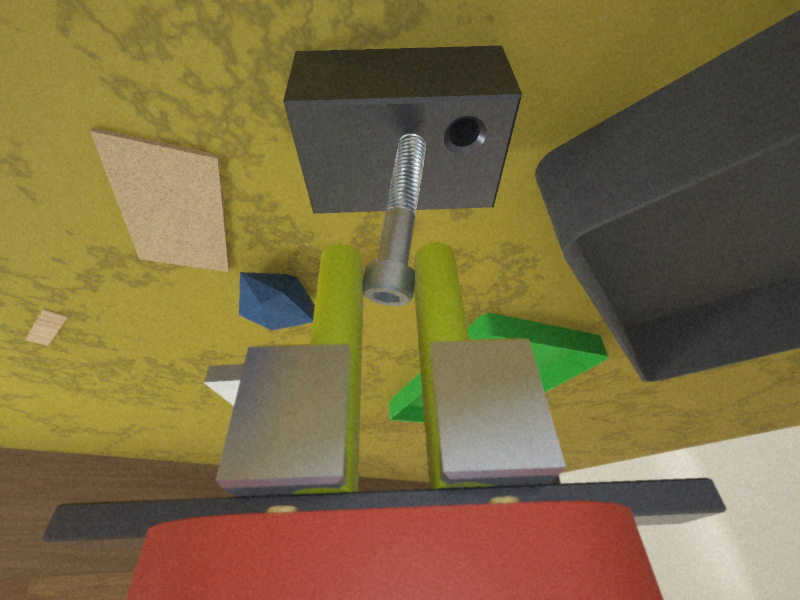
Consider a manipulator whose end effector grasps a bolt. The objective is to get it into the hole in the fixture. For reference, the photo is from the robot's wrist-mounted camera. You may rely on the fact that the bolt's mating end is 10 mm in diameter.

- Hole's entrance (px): [464, 136]
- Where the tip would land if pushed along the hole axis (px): [411, 132]
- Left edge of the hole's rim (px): [449, 139]
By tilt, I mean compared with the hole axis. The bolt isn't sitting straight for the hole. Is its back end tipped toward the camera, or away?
Away
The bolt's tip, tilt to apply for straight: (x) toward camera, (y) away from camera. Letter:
y
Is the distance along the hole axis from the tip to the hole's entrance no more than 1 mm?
No
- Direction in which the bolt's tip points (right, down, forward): [0.14, -0.93, 0.35]
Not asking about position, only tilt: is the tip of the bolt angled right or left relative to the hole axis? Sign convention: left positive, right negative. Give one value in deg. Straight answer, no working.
-13
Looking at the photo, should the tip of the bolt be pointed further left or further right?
It should be pointed further left.
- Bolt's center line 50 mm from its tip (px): [390, 272]
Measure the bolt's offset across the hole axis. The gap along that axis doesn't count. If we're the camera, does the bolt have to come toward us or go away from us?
away from us
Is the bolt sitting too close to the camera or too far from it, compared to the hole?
Too close
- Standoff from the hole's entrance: 6.5 mm
